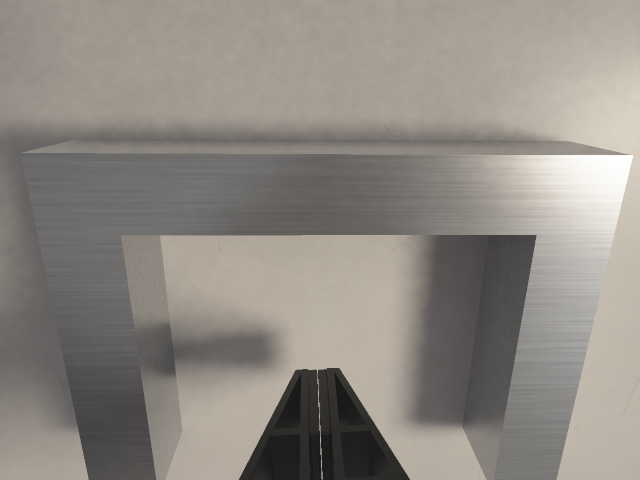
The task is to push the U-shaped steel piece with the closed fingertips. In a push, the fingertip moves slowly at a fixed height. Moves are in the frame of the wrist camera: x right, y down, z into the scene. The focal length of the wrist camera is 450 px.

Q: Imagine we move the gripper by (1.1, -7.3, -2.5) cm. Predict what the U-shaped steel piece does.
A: It slides along with almost no turn.
